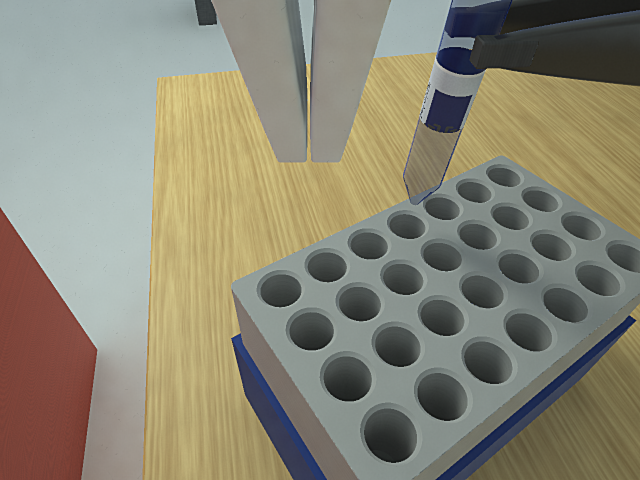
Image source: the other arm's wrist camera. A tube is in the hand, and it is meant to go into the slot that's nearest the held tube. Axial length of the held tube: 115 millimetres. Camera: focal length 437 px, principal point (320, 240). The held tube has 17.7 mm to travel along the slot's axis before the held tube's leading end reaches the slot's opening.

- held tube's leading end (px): (414, 201)
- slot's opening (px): (407, 224)
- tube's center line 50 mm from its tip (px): (437, 131)
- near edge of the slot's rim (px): (405, 236)
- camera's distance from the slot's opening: 26.6 cm
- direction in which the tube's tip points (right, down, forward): [-0.05, 0.60, 0.80]
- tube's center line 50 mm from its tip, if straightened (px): (432, 123)
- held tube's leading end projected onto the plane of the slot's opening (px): (409, 224)
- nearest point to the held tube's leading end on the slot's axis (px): (412, 201)
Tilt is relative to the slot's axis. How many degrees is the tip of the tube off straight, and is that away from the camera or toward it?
6°, away from the camera
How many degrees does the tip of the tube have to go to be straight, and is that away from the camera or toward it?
6°, toward the camera
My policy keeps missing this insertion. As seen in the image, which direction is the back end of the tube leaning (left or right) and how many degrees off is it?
Right, 4 degrees
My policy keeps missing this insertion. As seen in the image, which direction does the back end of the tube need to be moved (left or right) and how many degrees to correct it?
Left, 4 degrees
